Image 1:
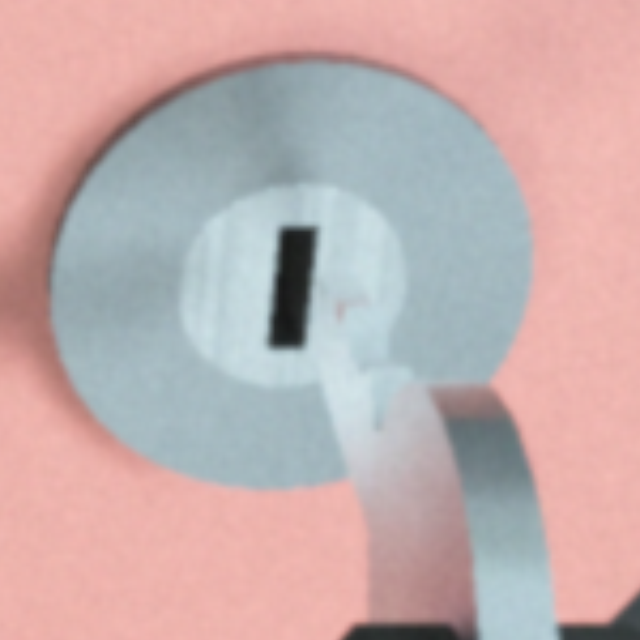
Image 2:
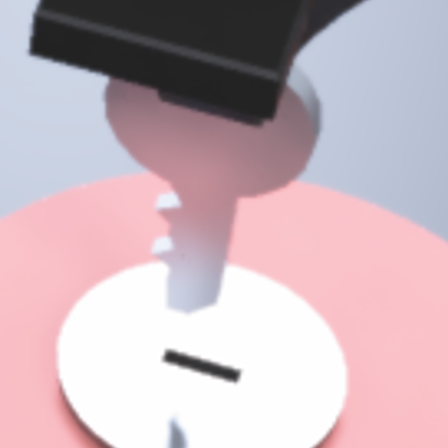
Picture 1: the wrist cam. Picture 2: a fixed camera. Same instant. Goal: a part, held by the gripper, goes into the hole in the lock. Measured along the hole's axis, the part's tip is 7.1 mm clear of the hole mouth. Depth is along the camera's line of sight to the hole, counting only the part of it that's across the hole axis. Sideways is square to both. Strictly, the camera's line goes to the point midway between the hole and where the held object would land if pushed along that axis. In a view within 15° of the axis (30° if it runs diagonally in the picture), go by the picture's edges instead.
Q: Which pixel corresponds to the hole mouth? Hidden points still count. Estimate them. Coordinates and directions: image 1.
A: (292, 287)

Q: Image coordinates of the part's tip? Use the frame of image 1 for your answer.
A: (335, 292)

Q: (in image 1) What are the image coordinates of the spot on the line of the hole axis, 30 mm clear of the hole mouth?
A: (407, 577)

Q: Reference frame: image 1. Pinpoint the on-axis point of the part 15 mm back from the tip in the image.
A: (384, 433)

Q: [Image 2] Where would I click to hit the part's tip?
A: (179, 305)

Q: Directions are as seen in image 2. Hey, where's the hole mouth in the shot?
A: (201, 366)

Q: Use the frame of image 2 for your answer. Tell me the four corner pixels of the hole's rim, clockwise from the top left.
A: (165, 346), (244, 369), (238, 386), (158, 362)

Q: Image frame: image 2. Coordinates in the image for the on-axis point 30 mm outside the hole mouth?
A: (233, 169)

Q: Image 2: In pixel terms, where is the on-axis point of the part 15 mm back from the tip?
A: (195, 212)

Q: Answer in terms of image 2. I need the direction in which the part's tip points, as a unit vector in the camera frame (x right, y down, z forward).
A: [-0.02, 0.71, 0.71]

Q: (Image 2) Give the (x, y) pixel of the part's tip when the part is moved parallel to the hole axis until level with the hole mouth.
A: (172, 351)

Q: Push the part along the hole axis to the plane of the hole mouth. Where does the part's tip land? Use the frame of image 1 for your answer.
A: (311, 237)

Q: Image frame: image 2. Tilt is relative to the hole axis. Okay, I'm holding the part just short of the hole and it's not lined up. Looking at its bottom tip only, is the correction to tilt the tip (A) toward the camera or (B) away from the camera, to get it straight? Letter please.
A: A

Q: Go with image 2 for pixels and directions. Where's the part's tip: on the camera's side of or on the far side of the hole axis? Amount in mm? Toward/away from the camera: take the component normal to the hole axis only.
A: 1 mm to the far side

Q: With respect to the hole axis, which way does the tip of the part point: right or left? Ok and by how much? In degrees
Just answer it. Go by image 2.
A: 1° left

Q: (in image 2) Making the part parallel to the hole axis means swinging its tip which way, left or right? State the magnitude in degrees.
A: 1° right

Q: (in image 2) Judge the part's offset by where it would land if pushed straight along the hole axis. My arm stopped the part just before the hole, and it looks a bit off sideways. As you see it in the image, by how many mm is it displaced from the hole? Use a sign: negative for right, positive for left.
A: +3 mm
